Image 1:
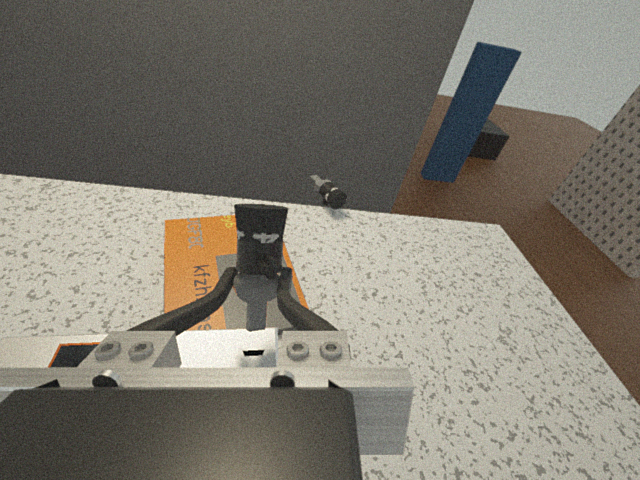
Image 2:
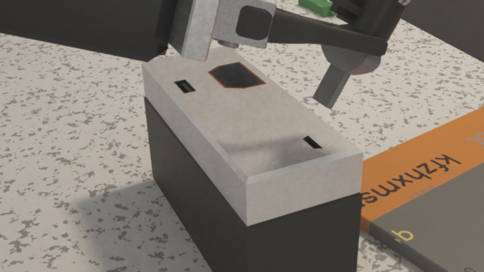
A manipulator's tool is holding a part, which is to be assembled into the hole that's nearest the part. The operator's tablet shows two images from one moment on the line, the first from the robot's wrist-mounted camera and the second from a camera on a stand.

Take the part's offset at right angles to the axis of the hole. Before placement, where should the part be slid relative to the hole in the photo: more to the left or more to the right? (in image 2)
It should be slid more to the left.

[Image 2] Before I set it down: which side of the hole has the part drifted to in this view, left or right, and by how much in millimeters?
Right, 2.4 millimeters

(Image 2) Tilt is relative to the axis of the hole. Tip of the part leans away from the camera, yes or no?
No

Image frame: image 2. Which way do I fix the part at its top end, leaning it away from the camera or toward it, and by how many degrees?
Toward the camera, 17°

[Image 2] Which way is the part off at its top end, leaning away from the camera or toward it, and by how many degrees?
Away from the camera, 17°

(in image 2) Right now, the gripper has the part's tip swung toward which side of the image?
Left

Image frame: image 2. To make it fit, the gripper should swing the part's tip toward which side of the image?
Right

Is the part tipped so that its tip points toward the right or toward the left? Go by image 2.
Its tip points toward the left.
